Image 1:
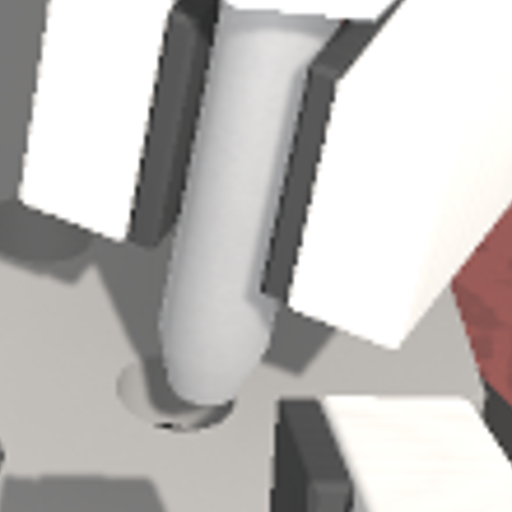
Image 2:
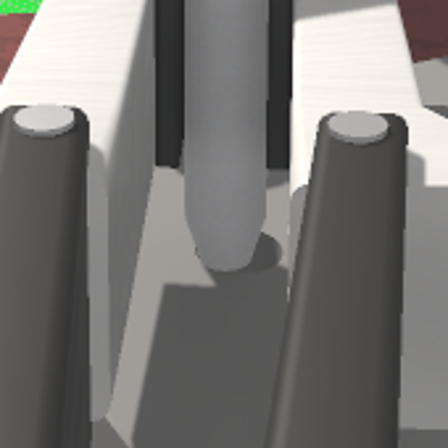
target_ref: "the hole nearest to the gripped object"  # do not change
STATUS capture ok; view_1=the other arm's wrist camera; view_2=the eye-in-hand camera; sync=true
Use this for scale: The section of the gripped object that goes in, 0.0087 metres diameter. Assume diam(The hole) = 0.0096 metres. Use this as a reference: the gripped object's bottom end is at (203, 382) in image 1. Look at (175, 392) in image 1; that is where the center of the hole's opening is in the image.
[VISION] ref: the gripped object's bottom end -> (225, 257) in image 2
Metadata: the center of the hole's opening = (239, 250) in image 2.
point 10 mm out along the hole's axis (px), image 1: (192, 291)
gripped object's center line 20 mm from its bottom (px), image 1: (245, 182)
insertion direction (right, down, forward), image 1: [-0.06, 0.79, 0.61]
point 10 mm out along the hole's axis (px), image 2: (243, 168)
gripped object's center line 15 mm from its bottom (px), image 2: (226, 131)
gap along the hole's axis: 0.3 mm
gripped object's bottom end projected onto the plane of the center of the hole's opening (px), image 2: (225, 259)
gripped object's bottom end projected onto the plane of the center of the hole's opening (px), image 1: (202, 385)

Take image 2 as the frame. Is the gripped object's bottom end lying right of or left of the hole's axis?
left

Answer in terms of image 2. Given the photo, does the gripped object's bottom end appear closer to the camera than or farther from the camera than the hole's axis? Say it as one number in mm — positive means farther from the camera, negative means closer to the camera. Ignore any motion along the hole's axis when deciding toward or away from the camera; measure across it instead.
-2.0

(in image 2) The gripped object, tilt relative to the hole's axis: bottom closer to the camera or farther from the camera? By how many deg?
1° closer

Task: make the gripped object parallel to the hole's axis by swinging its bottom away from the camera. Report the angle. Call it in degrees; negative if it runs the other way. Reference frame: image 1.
-1
